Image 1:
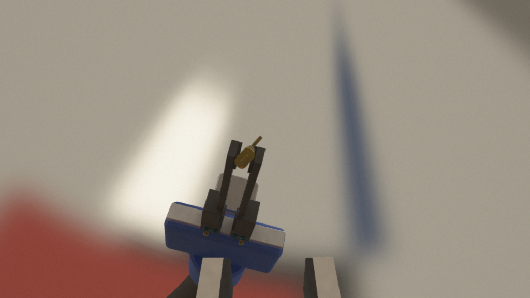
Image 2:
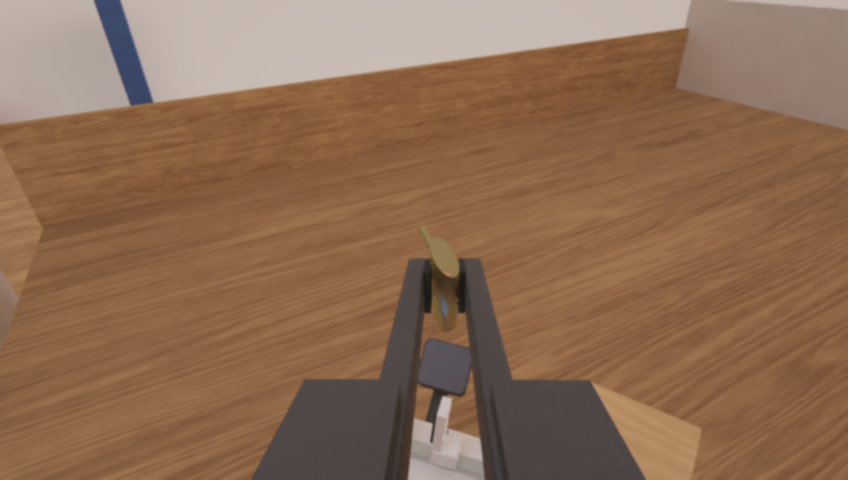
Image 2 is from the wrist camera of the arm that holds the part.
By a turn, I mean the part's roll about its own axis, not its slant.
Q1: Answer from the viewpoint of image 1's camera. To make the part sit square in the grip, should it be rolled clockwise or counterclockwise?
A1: Counterclockwise
